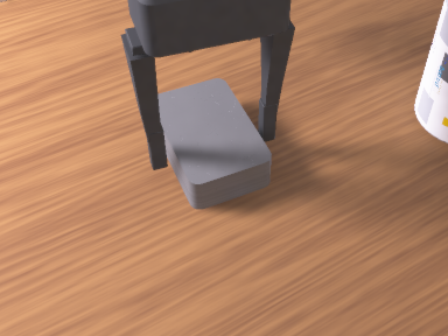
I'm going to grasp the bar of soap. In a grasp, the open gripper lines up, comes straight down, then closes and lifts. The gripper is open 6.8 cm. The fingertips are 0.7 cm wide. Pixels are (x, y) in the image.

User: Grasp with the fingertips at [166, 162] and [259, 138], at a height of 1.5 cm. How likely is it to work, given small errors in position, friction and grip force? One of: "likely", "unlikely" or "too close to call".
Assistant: likely
